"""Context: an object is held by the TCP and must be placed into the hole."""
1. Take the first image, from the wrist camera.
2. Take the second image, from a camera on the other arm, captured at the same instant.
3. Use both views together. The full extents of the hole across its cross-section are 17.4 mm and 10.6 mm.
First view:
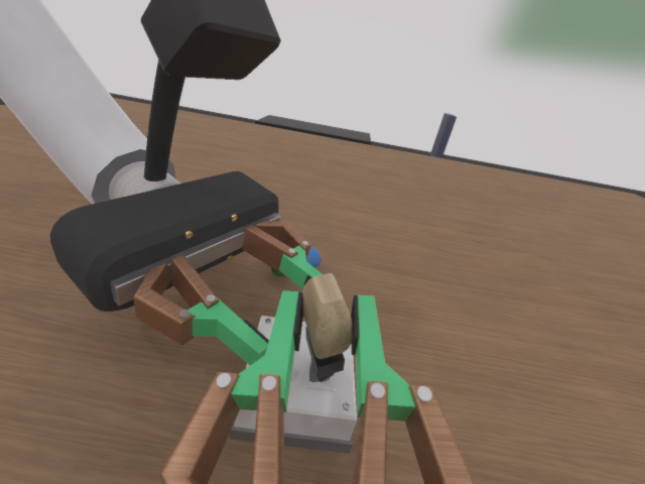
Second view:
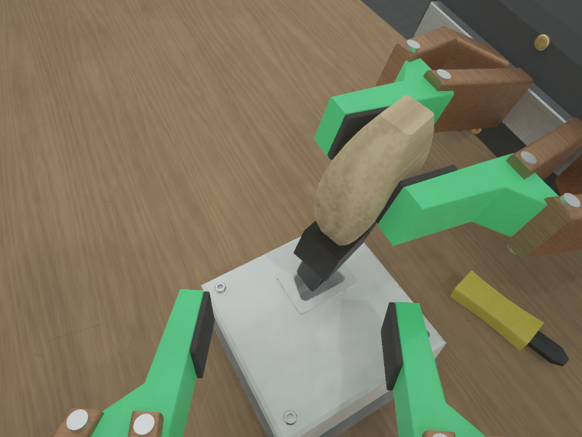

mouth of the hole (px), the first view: (319, 368)
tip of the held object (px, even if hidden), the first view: (323, 366)
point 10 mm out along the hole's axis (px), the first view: (322, 356)
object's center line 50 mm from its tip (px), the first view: (325, 317)
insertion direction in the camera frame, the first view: [-0.15, 0.85, 0.50]
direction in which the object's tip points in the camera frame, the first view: [-0.02, 0.72, 0.70]
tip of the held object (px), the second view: (315, 270)
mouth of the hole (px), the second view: (317, 278)
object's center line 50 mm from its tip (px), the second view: (371, 176)
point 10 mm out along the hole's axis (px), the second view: (317, 264)
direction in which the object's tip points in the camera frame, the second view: [-0.25, 0.59, 0.77]
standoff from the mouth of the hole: 0.29 cm
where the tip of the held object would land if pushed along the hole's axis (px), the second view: (315, 274)
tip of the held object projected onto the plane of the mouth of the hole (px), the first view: (322, 369)
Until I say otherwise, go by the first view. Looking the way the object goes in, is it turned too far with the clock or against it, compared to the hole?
Against it
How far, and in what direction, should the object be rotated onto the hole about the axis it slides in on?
20 degrees clockwise
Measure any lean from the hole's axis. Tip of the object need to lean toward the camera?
Yes
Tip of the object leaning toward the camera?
No
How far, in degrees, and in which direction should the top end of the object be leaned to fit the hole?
5° to the right
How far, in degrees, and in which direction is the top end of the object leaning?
5° to the left
